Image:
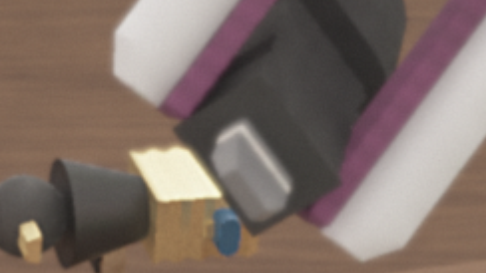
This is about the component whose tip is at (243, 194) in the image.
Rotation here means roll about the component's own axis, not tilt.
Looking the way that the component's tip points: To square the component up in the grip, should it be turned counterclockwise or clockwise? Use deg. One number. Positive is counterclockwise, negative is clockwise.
-17

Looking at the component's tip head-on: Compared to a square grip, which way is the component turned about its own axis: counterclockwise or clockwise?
clockwise

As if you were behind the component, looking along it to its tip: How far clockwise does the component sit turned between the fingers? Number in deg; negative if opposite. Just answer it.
-17

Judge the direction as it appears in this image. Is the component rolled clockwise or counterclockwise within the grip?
clockwise
